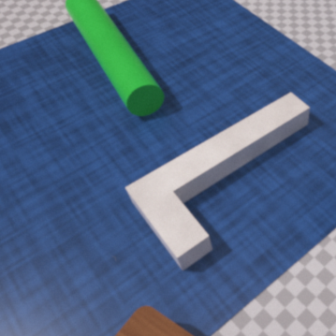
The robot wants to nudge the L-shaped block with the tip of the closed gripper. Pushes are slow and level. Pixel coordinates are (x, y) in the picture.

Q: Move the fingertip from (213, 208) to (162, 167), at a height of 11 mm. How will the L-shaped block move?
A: It slides, and turns clockwise by about 25° (seen from above).
